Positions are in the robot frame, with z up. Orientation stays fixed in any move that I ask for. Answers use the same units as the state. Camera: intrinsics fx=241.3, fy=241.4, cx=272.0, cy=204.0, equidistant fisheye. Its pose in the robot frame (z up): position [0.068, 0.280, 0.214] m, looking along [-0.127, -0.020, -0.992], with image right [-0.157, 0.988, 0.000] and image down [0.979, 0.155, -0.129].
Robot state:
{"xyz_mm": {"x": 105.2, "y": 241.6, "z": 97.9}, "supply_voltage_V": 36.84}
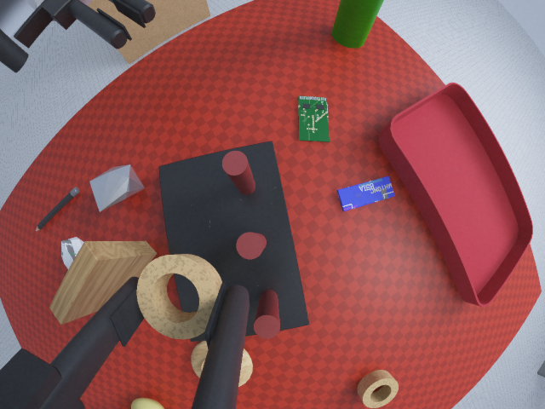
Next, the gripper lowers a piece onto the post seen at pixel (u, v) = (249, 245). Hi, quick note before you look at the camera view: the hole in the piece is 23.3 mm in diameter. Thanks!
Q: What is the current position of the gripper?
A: {"x": 105.2, "y": 241.6, "z": 97.9}
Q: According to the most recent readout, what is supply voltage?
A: 36.84 V
